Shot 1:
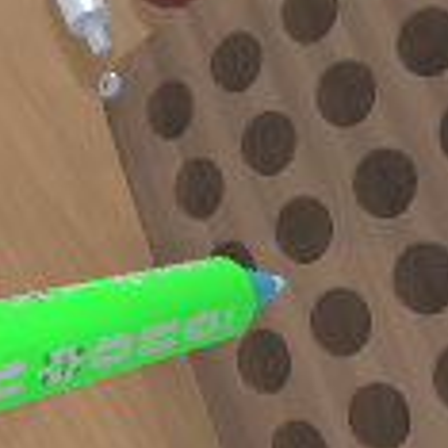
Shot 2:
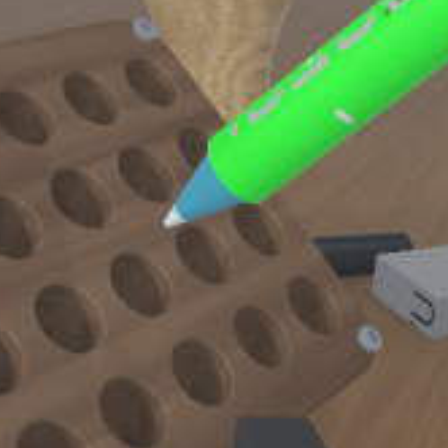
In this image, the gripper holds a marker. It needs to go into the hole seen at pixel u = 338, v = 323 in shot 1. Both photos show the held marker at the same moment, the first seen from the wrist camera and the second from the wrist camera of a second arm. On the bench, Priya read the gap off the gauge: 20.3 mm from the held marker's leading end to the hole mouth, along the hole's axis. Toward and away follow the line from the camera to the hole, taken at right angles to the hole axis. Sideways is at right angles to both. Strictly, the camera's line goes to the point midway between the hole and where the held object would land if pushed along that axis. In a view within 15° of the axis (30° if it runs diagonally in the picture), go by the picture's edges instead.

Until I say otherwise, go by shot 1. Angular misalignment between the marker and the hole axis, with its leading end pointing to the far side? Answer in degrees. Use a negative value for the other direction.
-1
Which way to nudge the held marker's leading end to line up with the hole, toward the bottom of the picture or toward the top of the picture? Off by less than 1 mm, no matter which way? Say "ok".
down
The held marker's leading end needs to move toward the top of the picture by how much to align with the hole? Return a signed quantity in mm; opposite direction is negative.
-8.3
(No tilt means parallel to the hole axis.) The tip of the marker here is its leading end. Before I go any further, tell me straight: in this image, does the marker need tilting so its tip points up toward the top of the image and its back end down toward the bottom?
No
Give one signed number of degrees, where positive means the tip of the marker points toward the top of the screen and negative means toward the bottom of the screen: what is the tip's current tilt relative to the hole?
8
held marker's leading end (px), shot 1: (281,282)
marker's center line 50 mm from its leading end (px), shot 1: (87,331)
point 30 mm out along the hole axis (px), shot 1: (253,329)
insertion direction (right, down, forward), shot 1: [0.48, -0.02, 0.88]
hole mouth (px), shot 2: (142,282)
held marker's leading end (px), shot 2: (166,223)
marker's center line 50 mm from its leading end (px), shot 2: (375,60)
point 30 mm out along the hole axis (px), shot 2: (232,196)
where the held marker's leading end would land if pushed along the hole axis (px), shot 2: (108,281)
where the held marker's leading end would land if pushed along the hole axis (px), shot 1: (336,282)
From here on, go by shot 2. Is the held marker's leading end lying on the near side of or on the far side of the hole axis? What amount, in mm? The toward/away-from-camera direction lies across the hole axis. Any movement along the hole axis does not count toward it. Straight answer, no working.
near side, 6.8 mm
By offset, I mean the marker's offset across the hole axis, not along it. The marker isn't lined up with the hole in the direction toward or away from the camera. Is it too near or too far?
Too near
